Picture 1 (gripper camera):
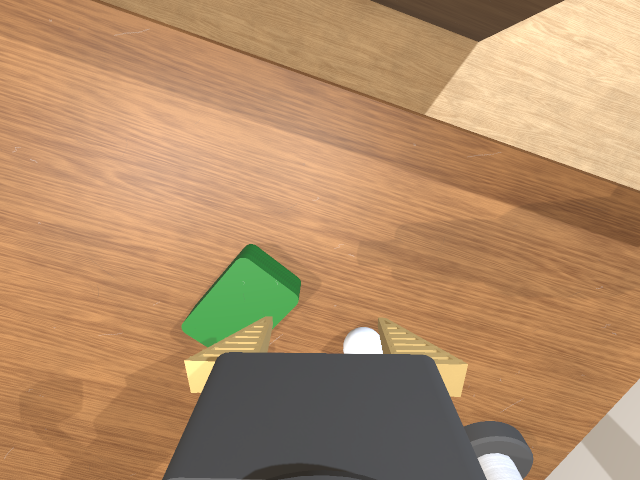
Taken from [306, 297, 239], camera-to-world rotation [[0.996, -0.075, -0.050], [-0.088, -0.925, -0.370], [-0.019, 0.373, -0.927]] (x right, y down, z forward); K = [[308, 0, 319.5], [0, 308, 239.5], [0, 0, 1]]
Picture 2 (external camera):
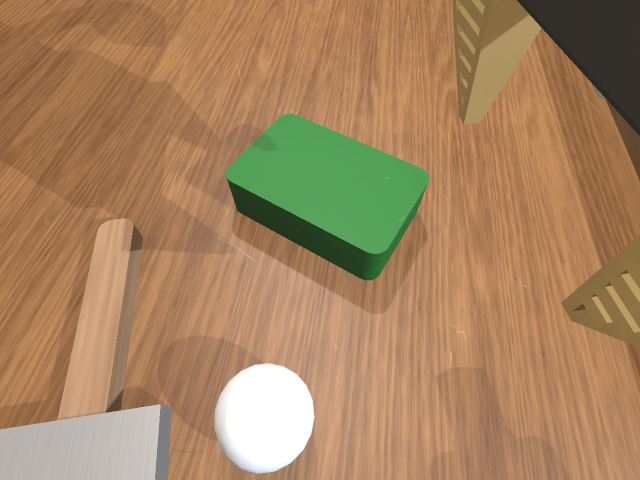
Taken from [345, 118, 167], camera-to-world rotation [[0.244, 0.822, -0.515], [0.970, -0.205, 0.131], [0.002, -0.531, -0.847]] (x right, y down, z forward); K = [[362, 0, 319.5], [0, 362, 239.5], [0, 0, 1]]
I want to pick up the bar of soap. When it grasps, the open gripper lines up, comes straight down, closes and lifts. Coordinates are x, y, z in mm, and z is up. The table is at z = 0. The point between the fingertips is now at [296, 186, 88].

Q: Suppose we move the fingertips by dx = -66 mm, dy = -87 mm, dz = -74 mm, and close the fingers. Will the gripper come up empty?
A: Yes.

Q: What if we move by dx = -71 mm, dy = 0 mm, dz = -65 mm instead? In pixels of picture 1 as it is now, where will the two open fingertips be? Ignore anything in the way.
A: [197, 276] and [275, 276]

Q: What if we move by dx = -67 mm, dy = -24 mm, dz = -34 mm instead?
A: [194, 324] and [278, 325]

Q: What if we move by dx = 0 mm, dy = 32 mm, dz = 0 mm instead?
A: [264, 272] and [376, 272]

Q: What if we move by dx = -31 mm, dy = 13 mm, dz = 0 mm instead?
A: [217, 305] and [323, 306]

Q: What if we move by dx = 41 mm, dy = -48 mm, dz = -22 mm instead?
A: [344, 354] and [432, 355]

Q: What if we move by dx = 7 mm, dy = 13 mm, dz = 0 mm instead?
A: [281, 301] and [389, 302]

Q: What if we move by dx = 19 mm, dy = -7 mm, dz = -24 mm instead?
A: [308, 305] and [401, 306]

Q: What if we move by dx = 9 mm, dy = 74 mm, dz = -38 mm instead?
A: [279, 182] and [380, 182]
